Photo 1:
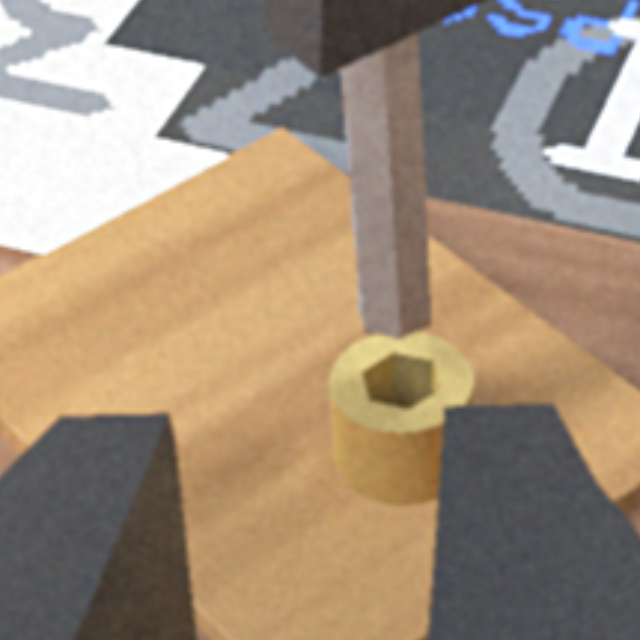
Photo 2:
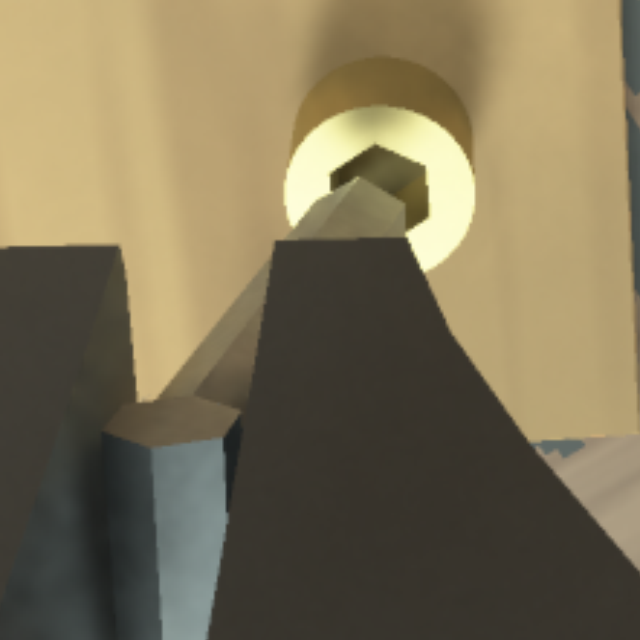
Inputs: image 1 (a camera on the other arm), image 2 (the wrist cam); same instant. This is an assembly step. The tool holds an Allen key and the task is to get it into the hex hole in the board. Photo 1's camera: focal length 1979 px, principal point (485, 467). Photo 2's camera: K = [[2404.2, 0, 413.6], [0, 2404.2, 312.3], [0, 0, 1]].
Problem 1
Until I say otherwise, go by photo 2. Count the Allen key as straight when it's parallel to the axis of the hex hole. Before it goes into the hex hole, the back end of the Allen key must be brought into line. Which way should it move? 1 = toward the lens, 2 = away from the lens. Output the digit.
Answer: 2

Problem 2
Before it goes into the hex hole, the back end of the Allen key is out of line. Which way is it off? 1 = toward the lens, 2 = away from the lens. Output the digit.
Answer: 1

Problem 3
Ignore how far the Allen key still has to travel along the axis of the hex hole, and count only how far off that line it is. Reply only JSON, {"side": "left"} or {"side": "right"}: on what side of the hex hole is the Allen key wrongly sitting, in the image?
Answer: {"side": "left"}

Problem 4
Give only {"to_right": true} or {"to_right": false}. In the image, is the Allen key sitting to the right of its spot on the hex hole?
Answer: {"to_right": false}

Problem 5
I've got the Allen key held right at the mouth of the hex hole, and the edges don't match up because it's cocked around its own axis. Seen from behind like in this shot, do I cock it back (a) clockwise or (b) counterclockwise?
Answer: b

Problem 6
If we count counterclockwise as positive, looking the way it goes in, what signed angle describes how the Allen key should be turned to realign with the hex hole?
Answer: 3°

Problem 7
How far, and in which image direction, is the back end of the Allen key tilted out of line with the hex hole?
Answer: 11° to the left

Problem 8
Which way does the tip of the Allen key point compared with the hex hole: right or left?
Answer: Right
